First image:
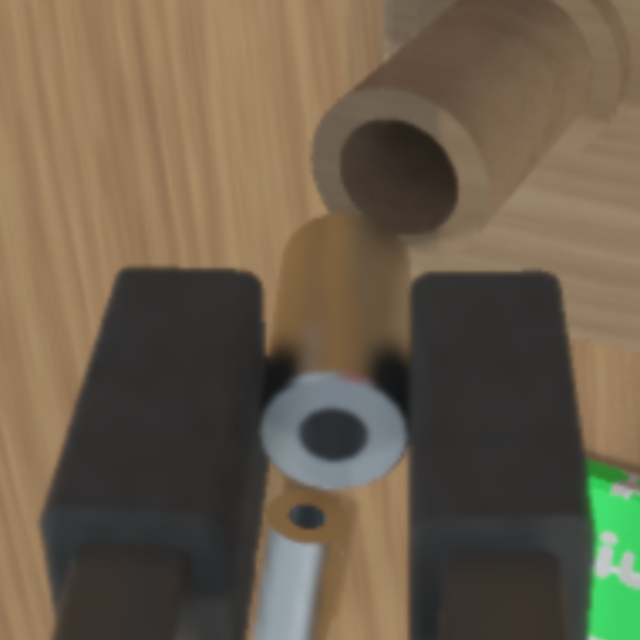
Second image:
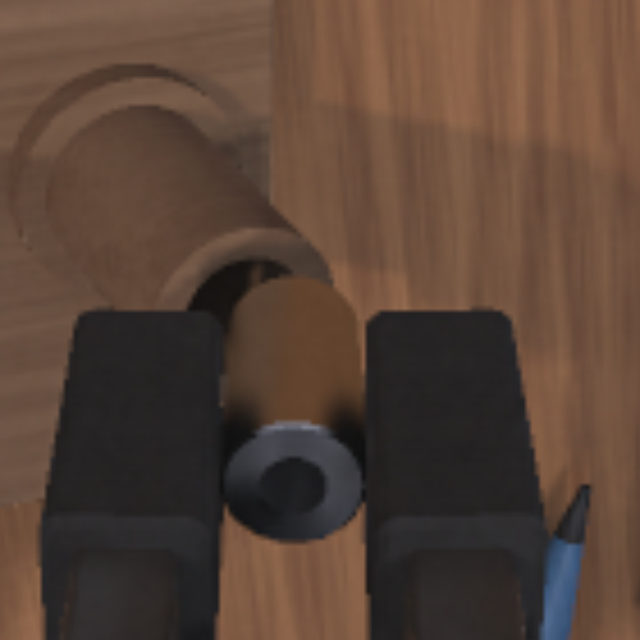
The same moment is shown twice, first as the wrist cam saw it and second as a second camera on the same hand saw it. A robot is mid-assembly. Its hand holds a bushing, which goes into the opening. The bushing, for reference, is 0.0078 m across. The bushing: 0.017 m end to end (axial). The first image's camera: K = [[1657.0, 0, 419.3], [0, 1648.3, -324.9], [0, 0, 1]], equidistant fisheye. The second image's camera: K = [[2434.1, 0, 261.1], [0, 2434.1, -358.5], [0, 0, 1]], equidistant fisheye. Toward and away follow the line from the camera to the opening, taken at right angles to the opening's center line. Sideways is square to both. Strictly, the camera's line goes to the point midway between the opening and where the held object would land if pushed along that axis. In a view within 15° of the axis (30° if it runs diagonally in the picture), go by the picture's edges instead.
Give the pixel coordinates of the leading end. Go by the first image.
x=346, y=267

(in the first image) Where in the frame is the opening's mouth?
x=398, y=177

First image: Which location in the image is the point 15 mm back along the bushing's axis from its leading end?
x=334, y=413

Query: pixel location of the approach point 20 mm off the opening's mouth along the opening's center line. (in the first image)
x=239, y=330

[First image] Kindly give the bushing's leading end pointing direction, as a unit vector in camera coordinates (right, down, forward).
[0.00, -0.19, 0.98]

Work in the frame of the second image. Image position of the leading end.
x=293, y=334

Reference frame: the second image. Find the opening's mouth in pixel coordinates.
x=244, y=317

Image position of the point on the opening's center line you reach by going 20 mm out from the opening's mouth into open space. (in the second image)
x=386, y=477

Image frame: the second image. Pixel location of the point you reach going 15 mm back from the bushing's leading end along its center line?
x=293, y=467

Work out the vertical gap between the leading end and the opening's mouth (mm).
7 mm

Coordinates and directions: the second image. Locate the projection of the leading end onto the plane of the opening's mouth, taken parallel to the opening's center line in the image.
x=244, y=279

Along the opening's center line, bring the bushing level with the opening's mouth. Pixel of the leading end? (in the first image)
x=398, y=214

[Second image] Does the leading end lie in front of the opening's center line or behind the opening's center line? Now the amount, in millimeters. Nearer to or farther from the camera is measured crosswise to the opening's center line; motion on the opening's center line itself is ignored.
In front, 2 mm

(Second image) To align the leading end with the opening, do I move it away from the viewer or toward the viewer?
Away

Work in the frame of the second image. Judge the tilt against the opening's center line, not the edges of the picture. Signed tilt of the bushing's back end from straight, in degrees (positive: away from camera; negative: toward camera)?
-15°

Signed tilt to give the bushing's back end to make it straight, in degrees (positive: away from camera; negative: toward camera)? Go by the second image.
+15°

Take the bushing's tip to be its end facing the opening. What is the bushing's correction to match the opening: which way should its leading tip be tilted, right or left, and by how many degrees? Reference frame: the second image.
Left, 19 degrees

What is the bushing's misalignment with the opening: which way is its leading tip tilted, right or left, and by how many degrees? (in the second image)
Right, 19 degrees

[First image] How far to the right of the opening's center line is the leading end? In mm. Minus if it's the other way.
2
